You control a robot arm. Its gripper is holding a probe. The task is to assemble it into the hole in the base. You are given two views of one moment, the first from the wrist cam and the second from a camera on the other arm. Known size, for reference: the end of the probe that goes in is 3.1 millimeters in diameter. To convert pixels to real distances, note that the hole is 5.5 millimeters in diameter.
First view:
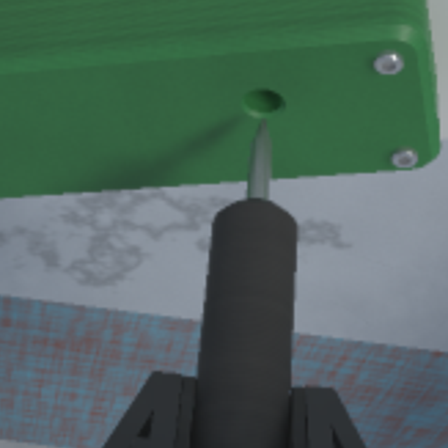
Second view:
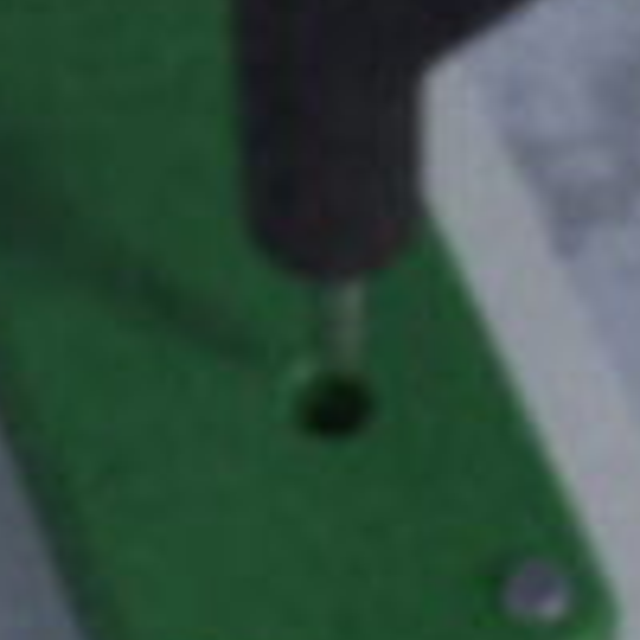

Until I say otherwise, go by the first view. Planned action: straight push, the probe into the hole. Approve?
Yes. It's lined up and straight, so slide it straight in.
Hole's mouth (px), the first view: [263, 104]
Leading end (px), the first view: [263, 119]
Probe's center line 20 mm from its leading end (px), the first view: [254, 238]
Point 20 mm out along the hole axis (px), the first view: [254, 219]
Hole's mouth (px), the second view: [329, 400]
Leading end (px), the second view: [334, 376]
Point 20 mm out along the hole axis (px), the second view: [326, 217]
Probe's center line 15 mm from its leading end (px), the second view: [332, 238]
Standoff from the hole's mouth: 3 mm
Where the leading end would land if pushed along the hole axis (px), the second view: [335, 402]
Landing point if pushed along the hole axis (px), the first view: [264, 102]
